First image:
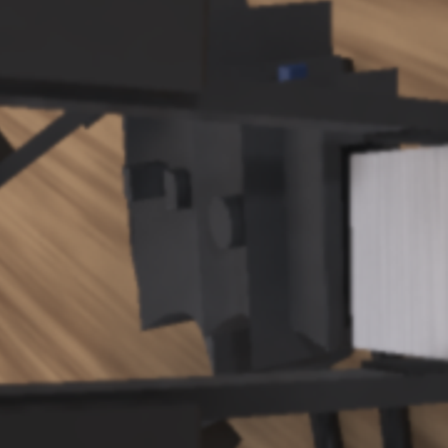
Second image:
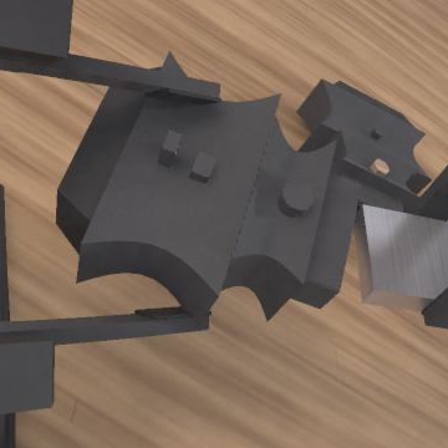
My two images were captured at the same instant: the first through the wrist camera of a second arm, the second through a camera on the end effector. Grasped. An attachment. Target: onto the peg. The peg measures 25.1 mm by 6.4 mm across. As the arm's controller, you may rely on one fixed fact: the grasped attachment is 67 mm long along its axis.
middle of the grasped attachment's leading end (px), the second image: (341, 246)
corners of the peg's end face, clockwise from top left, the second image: (362, 204), (374, 290), (361, 303), (352, 218)
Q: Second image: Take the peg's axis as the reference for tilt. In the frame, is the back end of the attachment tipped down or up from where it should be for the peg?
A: up
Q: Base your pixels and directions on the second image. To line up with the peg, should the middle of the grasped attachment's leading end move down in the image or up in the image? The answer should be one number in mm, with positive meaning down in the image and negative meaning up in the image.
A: 0.7
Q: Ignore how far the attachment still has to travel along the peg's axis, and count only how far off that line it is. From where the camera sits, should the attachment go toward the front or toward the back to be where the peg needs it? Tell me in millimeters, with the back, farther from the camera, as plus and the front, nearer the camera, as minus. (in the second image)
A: -2.6 mm
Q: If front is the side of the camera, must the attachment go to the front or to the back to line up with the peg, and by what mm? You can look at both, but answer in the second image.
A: To the front, 2.6 mm.
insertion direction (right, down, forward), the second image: [0.97, 0.19, 0.16]
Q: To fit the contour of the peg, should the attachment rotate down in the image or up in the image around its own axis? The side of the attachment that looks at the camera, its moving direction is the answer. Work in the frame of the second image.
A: up
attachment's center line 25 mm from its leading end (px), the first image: (277, 197)
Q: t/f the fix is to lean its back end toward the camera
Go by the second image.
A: true
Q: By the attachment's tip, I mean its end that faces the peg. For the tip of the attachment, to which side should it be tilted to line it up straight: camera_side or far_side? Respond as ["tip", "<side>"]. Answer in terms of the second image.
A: ["tip", "far_side"]
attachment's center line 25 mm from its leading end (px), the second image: (248, 210)
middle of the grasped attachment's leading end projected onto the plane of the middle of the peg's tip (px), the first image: (382, 234)
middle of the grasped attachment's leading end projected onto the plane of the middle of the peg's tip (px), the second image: (358, 249)
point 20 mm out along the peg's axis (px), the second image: (286, 239)
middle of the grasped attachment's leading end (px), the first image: (363, 234)
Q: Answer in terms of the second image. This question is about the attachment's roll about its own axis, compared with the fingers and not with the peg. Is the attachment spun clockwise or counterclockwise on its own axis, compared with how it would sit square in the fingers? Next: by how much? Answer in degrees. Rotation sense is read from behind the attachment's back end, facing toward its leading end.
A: 30° counterclockwise
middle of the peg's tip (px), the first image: (372, 250)
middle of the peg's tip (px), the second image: (362, 252)
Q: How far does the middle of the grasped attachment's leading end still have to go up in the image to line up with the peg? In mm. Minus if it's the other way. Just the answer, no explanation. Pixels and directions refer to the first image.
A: -2.1
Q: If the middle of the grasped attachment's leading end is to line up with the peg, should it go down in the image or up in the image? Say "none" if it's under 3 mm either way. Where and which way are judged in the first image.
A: none
